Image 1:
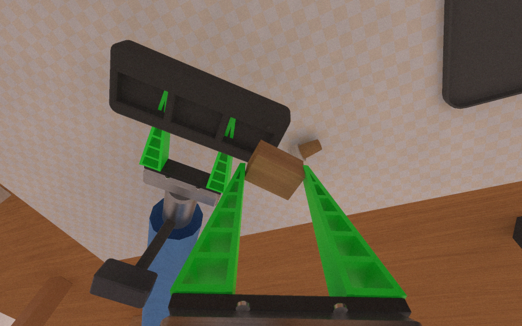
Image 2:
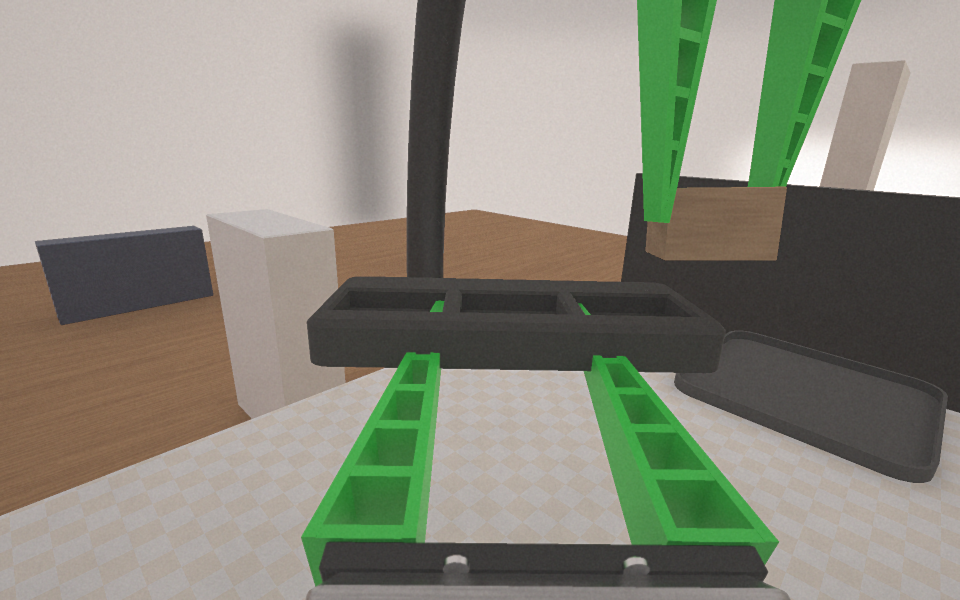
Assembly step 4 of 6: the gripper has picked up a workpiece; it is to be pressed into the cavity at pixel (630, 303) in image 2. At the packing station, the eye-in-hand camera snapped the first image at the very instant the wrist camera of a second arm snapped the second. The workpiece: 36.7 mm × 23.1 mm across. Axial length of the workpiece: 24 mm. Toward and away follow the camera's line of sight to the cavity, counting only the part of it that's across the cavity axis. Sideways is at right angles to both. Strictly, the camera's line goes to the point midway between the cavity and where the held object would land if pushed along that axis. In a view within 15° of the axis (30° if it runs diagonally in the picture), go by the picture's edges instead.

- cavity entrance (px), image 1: [247, 138]
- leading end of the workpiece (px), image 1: [275, 161]
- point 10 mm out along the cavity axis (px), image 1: [245, 144]
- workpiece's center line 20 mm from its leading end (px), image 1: [273, 175]
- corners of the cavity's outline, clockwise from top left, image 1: [230, 117], [274, 135], [263, 157], [221, 141]
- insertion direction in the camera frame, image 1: [0.09, -0.58, 0.81]
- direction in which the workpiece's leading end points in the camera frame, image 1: [0.09, -0.50, 0.86]
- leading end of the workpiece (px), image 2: [706, 256]
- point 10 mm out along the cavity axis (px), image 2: [633, 277]
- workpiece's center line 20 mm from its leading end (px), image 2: [711, 199]
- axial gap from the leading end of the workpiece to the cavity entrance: 1.8 cm
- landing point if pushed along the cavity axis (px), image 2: [697, 304]
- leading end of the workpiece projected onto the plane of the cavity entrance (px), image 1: [276, 149]
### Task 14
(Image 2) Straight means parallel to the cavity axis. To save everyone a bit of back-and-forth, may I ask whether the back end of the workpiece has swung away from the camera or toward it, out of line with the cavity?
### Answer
Away
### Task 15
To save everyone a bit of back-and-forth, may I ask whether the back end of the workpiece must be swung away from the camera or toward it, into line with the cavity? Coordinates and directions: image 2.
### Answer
Toward
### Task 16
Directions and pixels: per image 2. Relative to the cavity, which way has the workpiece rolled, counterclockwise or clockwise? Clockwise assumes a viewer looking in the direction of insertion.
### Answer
clockwise
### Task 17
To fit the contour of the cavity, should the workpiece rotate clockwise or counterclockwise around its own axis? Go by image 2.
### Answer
counterclockwise
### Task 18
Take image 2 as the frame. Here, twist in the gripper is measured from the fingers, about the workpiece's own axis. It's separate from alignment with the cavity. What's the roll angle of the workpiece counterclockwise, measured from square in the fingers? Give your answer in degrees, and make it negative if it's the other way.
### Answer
-24
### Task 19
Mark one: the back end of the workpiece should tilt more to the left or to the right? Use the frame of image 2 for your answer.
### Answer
right
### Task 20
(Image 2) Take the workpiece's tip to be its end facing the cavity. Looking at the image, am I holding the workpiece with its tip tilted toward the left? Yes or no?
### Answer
No
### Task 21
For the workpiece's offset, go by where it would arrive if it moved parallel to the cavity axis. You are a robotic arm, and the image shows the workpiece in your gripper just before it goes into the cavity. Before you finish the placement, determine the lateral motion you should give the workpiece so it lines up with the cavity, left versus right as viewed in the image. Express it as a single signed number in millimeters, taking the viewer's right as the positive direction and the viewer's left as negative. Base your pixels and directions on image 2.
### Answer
-23 mm
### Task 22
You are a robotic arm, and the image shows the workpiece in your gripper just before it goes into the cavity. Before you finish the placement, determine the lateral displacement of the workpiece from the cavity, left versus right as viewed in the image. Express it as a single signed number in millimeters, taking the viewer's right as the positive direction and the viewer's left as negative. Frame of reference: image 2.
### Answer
+23 mm
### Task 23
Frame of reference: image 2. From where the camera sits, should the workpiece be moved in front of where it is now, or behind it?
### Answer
in front
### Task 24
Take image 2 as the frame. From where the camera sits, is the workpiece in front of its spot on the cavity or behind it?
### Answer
behind
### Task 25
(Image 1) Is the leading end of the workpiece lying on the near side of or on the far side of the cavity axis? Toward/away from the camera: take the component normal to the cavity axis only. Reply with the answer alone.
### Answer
far side
